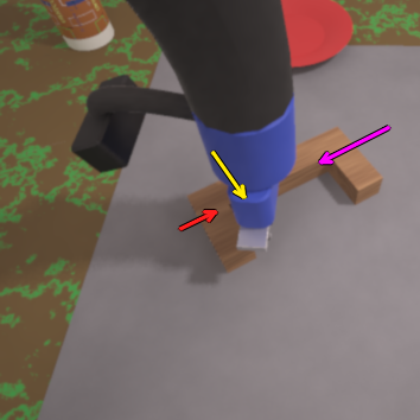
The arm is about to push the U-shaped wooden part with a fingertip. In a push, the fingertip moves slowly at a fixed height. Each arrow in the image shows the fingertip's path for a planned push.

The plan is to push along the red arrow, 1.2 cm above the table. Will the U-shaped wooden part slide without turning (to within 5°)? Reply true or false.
true
